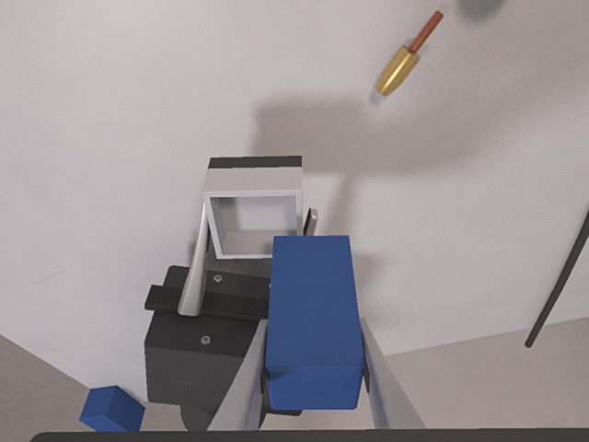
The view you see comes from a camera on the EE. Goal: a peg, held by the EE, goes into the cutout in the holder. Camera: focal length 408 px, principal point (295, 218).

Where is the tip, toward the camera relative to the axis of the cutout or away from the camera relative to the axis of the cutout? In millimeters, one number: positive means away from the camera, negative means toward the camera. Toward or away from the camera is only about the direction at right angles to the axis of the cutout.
9.3
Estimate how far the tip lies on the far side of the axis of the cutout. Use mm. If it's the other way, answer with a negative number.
9.3
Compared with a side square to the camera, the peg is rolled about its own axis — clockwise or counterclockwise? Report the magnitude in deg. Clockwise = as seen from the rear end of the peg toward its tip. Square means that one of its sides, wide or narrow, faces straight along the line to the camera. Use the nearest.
clockwise, 1 degree
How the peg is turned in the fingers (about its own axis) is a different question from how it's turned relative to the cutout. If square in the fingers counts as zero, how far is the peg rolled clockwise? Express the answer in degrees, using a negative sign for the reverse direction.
1
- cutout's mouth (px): (256, 227)
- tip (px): (311, 258)
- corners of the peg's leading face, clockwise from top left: (276, 235), (345, 235), (341, 278), (280, 279)
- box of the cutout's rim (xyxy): [209, 195, 297, 255]
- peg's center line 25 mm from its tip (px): (312, 307)
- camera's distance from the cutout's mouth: 17.5 cm
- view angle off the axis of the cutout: 44 degrees
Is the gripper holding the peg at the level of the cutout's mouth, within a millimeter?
no
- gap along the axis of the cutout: 8.4 mm
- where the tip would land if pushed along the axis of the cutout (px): (310, 244)
